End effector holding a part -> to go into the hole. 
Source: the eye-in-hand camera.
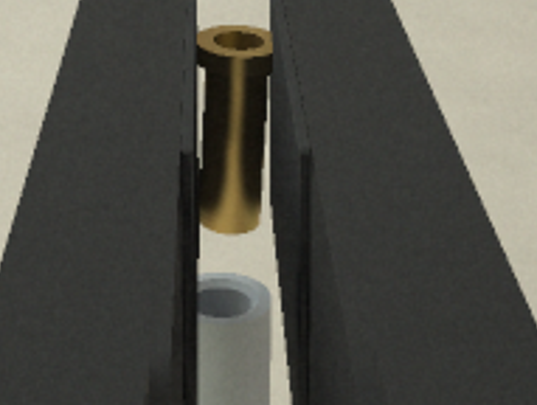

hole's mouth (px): (220, 297)
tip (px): (229, 219)
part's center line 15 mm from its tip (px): (236, 77)
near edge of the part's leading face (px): (228, 234)
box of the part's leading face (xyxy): [198, 204, 260, 234]
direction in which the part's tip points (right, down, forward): [-0.04, 0.96, 0.26]
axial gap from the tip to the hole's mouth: 9.5 mm
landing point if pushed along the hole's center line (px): (227, 306)
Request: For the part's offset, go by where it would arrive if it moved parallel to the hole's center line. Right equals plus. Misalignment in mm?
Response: 0.7 mm
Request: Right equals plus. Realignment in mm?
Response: -0.7 mm
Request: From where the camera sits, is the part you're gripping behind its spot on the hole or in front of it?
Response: In front
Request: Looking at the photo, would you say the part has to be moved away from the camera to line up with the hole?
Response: Yes
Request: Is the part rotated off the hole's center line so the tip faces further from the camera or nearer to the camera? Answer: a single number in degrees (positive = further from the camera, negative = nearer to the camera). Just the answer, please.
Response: +2
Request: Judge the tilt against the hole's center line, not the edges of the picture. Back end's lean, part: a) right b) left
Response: a
